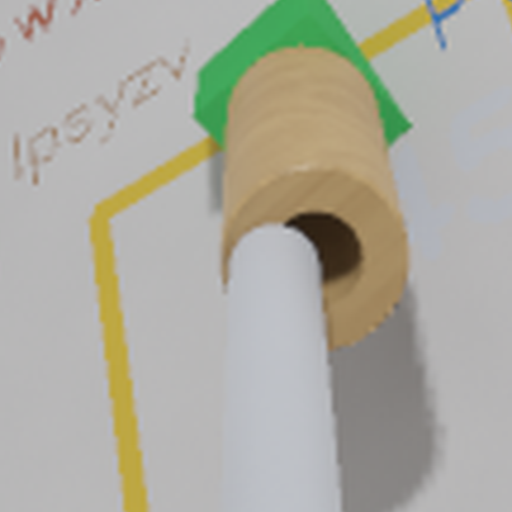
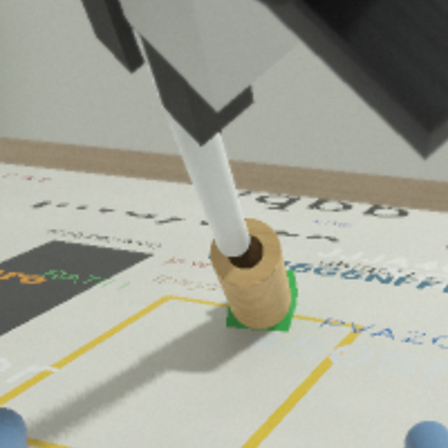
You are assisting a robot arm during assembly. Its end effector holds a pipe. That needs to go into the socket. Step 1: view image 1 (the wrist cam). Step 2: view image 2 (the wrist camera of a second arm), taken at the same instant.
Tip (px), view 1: [274, 269]
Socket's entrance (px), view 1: [315, 259]
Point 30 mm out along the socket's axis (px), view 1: [327, 392]
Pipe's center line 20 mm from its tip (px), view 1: [276, 354]
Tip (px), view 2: [233, 240]
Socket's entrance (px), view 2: [245, 251]
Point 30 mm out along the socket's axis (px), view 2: [232, 211]
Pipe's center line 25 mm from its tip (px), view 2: [221, 207]
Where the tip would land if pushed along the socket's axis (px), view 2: [233, 242]
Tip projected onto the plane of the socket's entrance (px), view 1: [274, 264]
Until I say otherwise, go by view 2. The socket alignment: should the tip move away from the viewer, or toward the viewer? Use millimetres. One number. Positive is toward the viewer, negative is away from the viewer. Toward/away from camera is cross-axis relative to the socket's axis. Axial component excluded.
3
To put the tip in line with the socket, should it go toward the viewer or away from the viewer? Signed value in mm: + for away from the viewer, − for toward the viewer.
-3
